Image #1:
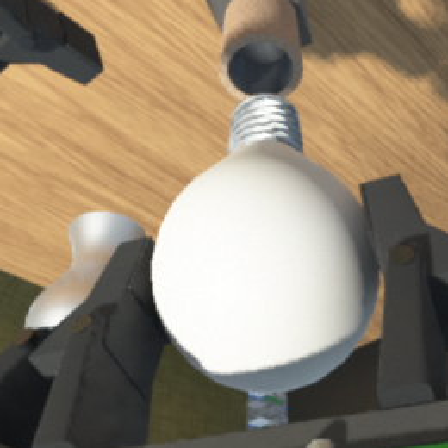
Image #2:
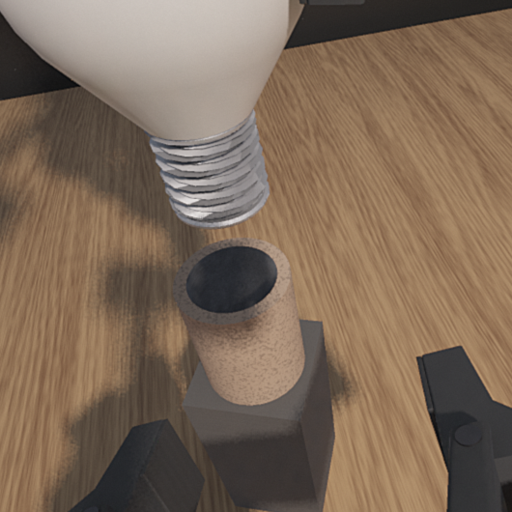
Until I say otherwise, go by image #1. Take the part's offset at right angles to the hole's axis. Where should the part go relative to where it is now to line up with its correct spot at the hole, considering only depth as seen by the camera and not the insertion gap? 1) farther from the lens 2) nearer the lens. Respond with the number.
2

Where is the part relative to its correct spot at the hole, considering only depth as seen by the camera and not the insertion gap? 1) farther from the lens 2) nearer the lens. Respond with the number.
1

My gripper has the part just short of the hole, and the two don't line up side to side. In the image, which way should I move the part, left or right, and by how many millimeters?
Left, 1.8 mm

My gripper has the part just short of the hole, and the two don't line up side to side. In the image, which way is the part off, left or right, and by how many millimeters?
Right, 1.8 mm
